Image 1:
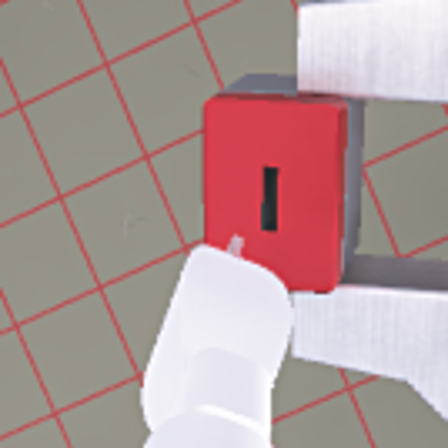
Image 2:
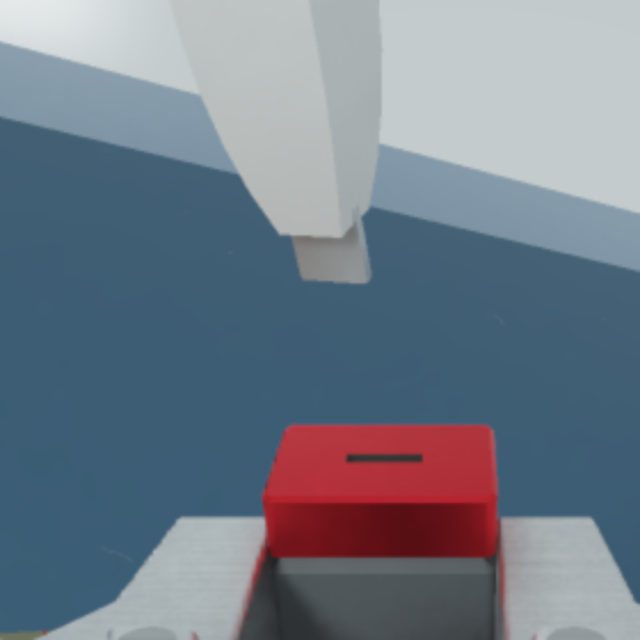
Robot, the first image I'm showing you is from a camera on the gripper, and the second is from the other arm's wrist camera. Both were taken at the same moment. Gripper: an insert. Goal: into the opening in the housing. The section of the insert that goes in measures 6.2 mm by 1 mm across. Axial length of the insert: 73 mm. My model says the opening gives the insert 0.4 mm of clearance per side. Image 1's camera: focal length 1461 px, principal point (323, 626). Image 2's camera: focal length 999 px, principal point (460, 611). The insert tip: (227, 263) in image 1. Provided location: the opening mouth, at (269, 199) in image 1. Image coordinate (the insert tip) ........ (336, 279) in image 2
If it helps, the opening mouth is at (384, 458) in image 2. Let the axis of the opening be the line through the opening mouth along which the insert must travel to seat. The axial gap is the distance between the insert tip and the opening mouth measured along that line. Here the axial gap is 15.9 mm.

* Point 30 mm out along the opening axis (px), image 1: (212, 264)
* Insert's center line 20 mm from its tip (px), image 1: (218, 341)
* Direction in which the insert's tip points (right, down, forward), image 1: [-0.01, -0.56, 0.83]
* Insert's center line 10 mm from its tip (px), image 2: (311, 156)
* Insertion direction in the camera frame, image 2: [0.00, 0.82, 0.57]
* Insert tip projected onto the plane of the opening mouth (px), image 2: (348, 451)
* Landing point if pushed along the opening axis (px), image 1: (256, 229)
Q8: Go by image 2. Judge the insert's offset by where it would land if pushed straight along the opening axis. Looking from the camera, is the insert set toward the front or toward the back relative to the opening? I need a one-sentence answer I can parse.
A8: It is set toward the back.
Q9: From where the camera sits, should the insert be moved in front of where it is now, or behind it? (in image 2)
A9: in front
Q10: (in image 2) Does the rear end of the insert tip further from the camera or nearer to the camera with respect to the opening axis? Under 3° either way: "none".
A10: Nearer
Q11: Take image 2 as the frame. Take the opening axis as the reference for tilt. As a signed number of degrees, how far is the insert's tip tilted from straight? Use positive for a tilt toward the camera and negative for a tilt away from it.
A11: -9°
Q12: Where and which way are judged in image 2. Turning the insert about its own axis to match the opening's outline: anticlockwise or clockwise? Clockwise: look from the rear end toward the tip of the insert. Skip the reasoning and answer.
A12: Anticlockwise
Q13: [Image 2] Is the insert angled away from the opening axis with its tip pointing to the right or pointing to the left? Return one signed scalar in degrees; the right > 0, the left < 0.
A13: 7
